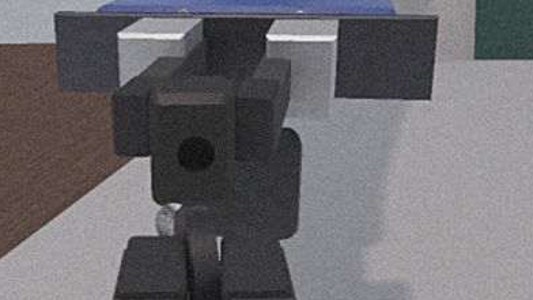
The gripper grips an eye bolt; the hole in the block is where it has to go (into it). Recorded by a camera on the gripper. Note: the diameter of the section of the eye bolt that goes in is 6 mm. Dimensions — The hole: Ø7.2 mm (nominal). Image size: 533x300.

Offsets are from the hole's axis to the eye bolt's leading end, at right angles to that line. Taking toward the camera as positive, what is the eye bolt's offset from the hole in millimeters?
-3.0 mm
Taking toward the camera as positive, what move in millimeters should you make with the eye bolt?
3.0 mm
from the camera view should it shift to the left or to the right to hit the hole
to the right
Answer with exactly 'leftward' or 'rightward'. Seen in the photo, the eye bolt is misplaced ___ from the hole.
leftward
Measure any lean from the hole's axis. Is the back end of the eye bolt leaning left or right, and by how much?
Right, 9°
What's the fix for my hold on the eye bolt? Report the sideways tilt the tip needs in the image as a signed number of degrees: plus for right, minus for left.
9°
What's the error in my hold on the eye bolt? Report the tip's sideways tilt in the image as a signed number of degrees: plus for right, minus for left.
-9°
